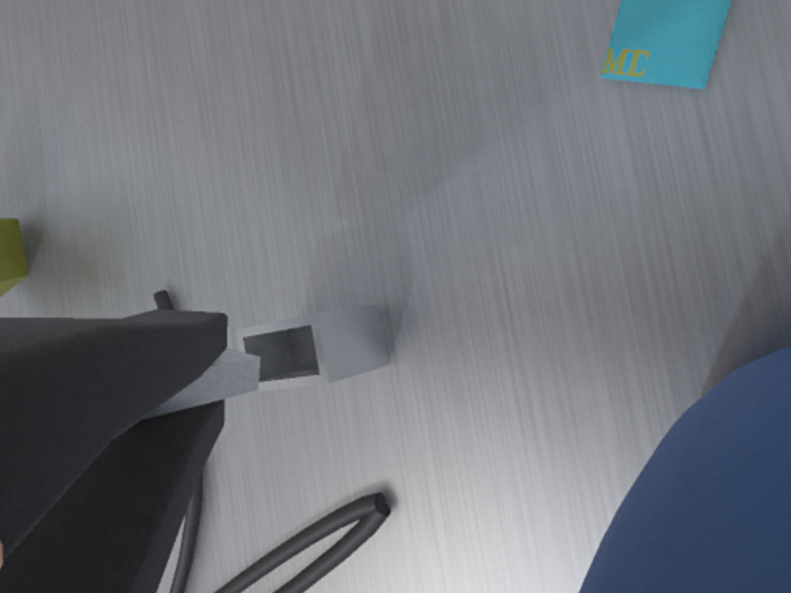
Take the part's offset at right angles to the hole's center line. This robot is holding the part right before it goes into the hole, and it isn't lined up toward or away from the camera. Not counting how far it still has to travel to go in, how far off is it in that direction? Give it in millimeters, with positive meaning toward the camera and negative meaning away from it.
-3.7 mm
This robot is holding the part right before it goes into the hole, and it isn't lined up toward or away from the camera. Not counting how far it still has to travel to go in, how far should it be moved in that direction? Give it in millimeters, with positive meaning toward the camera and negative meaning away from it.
+3.7 mm
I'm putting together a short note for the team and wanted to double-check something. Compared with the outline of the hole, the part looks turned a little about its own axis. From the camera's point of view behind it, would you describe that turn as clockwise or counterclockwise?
Clockwise
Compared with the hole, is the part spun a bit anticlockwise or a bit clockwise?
clockwise
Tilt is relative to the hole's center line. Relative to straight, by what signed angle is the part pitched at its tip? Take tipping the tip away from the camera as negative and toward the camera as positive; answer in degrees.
-2.9°
